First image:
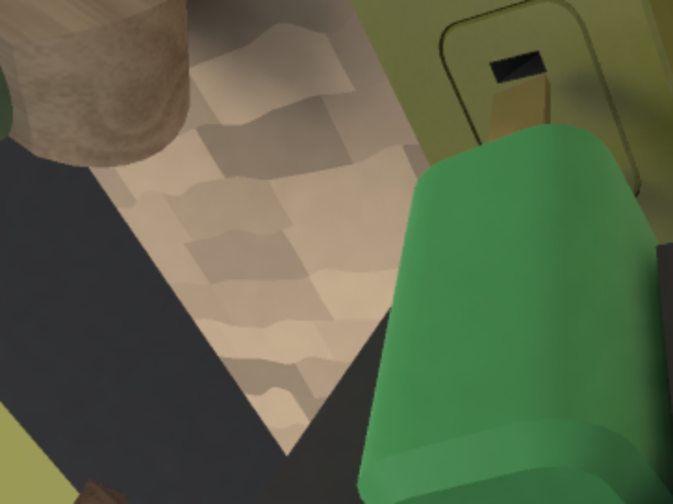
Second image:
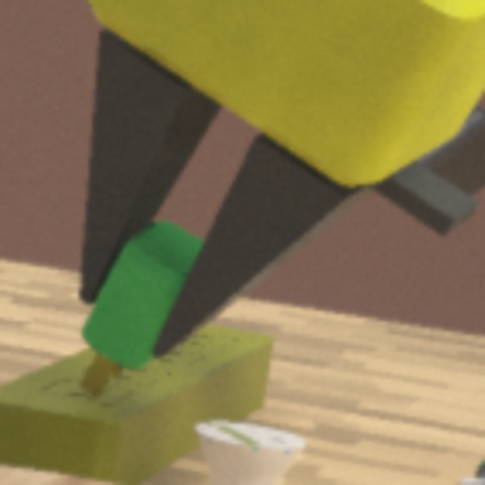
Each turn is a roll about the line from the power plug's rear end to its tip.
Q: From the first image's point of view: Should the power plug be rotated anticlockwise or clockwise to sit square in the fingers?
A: clockwise
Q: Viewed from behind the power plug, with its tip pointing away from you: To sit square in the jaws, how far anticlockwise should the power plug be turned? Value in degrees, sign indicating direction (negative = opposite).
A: -9
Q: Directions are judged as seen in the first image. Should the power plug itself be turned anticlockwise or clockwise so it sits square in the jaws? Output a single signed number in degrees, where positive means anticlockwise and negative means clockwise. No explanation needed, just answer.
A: -9
